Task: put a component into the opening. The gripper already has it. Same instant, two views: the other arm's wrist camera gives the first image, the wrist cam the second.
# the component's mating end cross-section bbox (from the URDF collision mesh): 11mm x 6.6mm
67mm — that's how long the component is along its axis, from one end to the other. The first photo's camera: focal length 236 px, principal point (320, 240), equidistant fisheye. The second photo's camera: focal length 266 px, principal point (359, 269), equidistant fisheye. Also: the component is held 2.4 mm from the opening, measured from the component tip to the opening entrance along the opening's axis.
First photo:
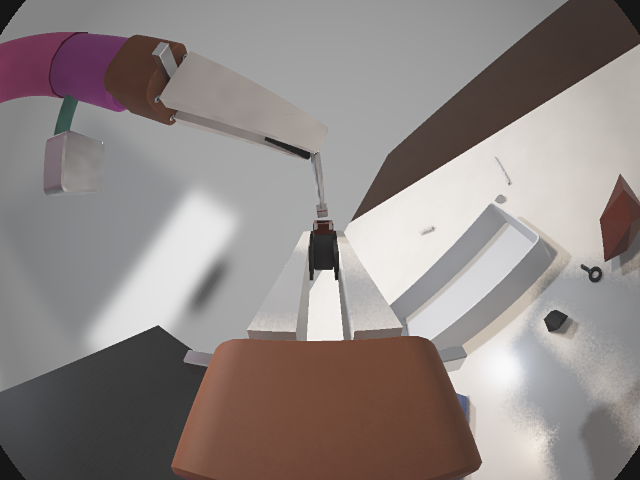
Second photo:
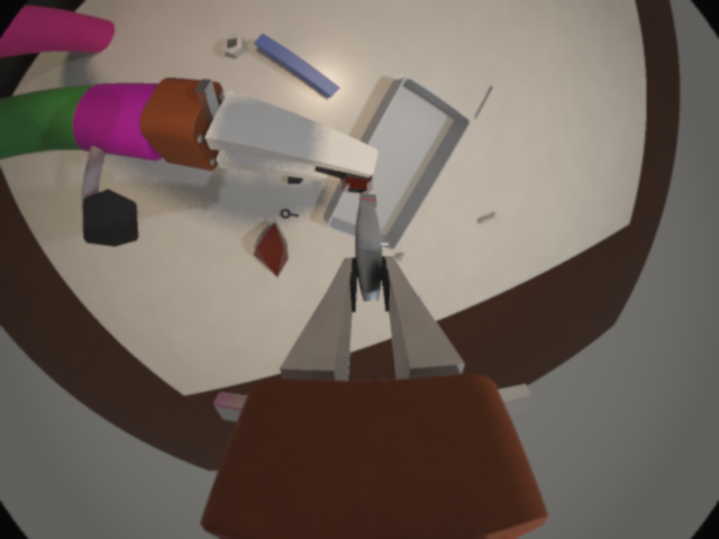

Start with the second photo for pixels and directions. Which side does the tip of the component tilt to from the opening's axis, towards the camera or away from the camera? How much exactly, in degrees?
Away, 5°
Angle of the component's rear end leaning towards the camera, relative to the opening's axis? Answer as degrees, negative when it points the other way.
5
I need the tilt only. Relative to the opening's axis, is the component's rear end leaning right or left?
Right
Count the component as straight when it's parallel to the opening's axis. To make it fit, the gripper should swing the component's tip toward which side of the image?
Right
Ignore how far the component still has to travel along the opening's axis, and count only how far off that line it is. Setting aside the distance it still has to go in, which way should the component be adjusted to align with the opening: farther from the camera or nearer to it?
Nearer
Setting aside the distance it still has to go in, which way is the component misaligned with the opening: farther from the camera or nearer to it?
Farther
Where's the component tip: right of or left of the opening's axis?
Right
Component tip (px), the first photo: (323, 216)
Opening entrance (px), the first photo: (323, 221)
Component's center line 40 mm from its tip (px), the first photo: (315, 157)
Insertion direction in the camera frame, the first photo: [0.02, 0.98, 0.21]
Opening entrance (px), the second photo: (356, 190)
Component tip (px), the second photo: (366, 195)
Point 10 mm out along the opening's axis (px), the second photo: (356, 205)
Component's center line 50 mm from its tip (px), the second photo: (369, 273)
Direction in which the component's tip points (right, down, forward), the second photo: [-0.04, -0.99, 0.11]
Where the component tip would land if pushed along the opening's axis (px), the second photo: (366, 192)
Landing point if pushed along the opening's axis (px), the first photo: (323, 220)
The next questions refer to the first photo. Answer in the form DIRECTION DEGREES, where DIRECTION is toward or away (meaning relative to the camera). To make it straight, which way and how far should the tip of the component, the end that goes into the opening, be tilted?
away 2
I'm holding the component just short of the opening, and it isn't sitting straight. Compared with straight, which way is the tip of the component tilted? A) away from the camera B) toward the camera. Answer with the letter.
B
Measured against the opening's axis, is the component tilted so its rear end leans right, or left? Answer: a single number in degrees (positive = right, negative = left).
-6
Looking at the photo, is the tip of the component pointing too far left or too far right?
It's pointing too far right.
